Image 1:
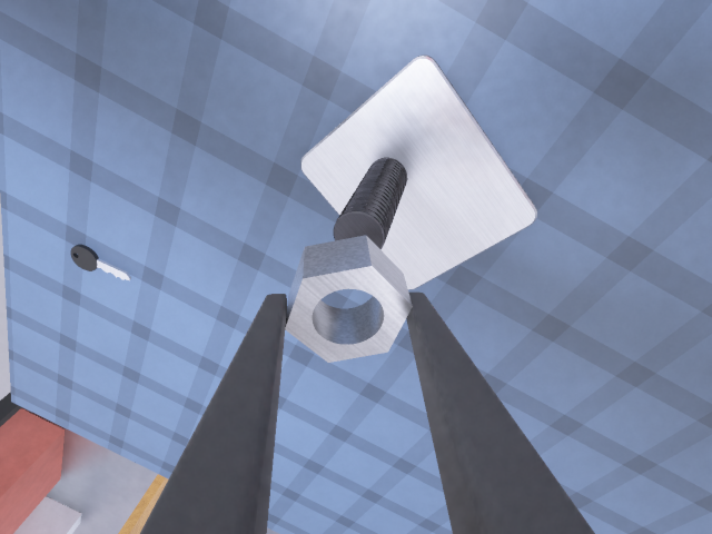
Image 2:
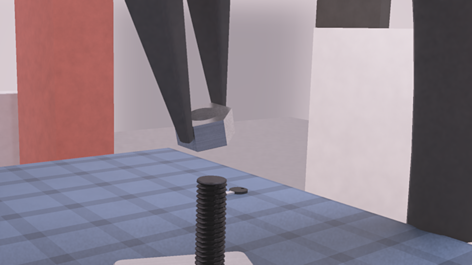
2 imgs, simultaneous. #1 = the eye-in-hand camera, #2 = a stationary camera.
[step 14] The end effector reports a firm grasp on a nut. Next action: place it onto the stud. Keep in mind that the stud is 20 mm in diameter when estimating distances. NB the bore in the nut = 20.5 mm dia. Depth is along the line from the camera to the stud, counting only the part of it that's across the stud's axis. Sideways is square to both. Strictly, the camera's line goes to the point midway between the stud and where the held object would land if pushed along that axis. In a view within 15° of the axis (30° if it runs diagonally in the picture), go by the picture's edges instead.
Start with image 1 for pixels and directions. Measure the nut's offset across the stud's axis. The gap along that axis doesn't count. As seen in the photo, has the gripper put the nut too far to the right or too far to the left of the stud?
It has put it too far to the right.

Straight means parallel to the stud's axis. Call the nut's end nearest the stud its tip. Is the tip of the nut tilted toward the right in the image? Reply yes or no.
no

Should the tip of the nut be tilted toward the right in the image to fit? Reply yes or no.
yes

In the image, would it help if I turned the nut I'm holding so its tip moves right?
Yes

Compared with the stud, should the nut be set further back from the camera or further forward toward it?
Further forward
